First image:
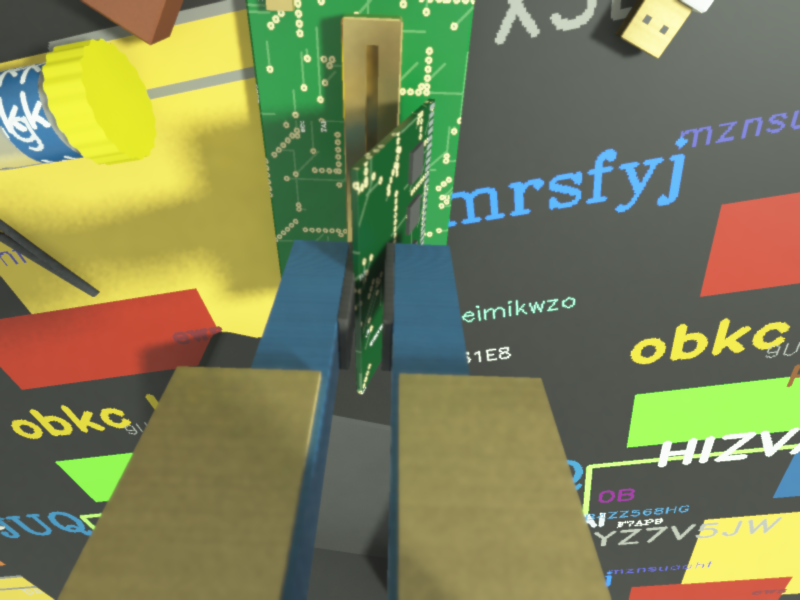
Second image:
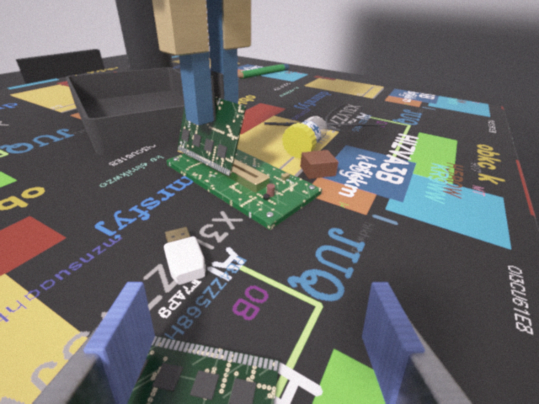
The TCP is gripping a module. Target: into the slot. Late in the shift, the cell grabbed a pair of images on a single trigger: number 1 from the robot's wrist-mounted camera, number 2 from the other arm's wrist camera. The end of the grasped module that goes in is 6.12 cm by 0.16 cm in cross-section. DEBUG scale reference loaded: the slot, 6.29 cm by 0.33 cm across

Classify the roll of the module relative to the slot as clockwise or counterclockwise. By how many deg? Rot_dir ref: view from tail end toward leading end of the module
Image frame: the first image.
0°

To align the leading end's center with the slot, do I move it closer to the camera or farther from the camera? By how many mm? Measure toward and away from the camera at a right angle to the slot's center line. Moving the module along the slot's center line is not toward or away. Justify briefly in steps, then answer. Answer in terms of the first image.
The first image: leading end at (423, 208), slot at (370, 171)
The second image: leading end at (202, 162), slot at (227, 161)
Let g be the gap along the axis, d the offset away from the first image's camera, and s the offset to the right in the first image
s ≈ 15.2 mm
In the first image it looks 8.3 mm out along the axis: 0.38 g + 0.92 d - 0.13 s = 8.3
In the second image it looks 0.1 mm out along the axis: 0.88 g + 0.35 d - 0.31 s = 0.1
Solving: g = 1.2 mm, d = 10.7 mm
=> 10.7 mm closer

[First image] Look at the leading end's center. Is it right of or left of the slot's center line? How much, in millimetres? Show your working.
Leading end at (423, 208), slot at (370, 171)
Gap along the axis ≈ 1.3 mm
Pushed straight in, it lands at (423, 206)
Its miss has a component of 53.0 px right
Scale that way ≈ 3.5 px/mm
Offset = 53.0 / 3.5 = 15.1 mm
=> 15.1 mm right

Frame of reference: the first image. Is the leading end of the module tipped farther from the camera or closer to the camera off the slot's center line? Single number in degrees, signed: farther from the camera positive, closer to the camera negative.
-1

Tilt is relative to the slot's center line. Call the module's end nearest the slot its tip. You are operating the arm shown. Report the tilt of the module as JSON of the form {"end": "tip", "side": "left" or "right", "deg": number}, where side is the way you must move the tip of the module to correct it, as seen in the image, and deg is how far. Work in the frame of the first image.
{"end": "tip", "side": "left", "deg": 20}

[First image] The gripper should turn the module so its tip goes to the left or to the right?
So the tip goes to the left.
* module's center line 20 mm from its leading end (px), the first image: (399, 242)
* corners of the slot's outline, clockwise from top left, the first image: (364, 44), (378, 45), (375, 266), (365, 265)
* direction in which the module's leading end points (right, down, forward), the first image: [0.36, -0.58, 0.73]
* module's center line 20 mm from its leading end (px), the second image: (207, 135)
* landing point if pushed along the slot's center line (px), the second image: (202, 163)

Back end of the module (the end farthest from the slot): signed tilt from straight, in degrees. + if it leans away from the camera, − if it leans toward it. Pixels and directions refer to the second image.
14°
